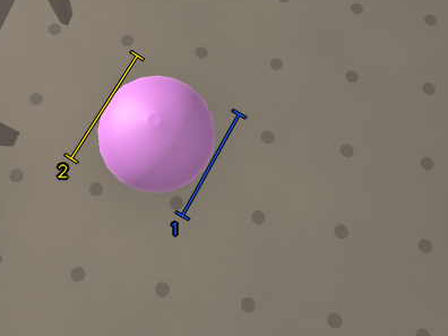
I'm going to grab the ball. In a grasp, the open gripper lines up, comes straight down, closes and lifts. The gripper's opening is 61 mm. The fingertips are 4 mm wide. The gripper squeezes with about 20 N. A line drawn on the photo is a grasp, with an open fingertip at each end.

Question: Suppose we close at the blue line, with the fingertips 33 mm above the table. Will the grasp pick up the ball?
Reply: No
